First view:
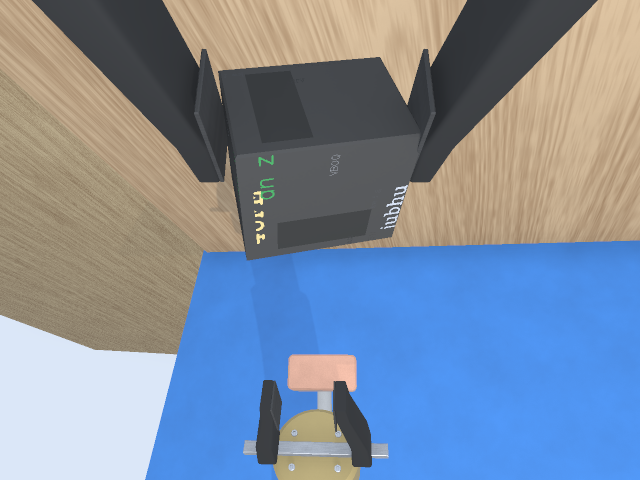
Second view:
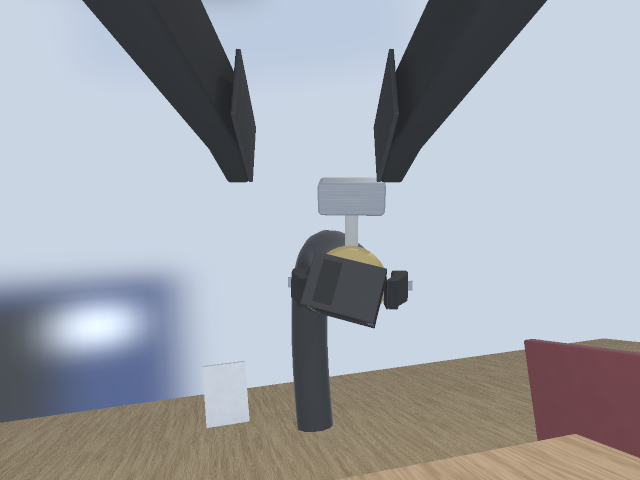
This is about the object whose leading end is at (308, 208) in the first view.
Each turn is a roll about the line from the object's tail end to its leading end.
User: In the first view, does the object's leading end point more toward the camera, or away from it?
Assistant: Away
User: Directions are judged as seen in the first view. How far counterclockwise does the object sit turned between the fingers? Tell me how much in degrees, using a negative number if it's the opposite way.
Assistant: 13
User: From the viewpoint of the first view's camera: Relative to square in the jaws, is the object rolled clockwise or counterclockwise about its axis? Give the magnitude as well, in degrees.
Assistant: 13° counterclockwise
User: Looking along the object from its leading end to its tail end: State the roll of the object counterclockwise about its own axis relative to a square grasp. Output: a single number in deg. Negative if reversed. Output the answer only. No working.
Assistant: -13
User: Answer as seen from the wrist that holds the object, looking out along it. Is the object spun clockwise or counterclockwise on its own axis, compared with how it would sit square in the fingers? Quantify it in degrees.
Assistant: 13° counterclockwise
